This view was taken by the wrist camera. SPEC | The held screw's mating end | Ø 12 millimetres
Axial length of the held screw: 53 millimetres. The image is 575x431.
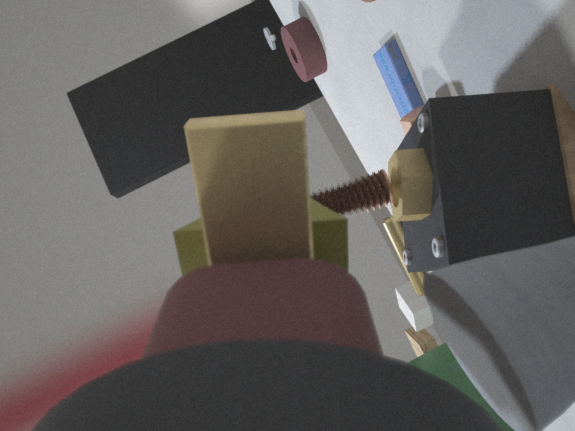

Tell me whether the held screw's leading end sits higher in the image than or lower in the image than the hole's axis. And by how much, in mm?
higher, 0.3 mm
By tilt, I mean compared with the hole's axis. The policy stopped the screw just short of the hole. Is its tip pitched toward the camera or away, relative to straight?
Its tip is pitched toward the camera.
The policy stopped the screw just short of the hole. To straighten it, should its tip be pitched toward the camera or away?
Its tip should be pitched away from the camera.
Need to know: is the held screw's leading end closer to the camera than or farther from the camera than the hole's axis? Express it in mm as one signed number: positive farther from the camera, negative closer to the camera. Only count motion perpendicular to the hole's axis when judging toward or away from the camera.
-6.6
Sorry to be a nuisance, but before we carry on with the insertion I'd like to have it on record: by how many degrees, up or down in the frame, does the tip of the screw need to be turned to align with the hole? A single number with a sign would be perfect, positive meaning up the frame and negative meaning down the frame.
-13.0°
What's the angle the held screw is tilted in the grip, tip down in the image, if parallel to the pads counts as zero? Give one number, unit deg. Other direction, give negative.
-13.7
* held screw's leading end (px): (388, 186)
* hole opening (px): (394, 186)
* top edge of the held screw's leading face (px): (383, 168)
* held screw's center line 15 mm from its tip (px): (341, 200)
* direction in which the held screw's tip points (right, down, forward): [0.95, -0.29, -0.12]
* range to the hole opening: 14.4 cm
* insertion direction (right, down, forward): [1.00, -0.07, -0.04]
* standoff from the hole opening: 3.2 mm
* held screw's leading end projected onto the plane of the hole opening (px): (399, 185)
